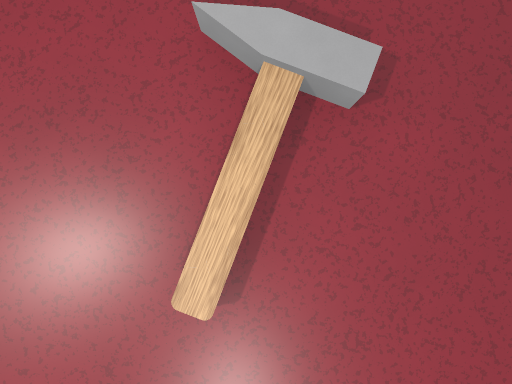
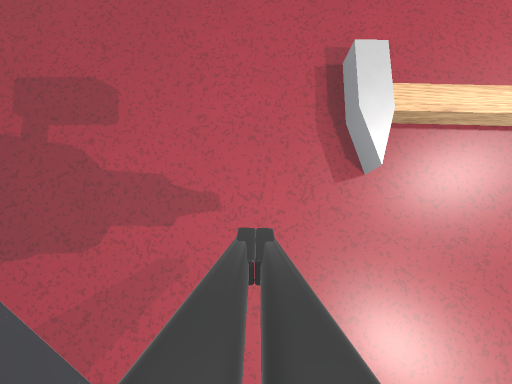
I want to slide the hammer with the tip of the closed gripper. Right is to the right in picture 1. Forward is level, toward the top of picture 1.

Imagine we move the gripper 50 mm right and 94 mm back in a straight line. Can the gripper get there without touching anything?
Yes
